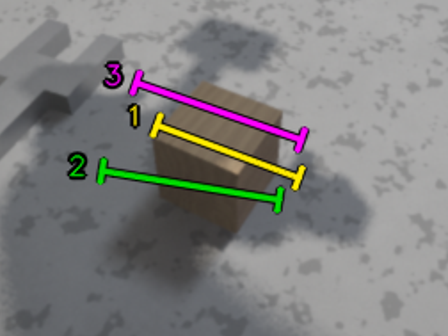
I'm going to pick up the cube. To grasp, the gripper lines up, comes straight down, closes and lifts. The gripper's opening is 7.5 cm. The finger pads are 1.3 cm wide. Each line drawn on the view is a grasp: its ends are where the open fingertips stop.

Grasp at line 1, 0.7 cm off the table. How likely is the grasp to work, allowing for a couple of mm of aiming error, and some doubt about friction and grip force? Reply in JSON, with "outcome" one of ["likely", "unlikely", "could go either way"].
{"outcome": "likely"}
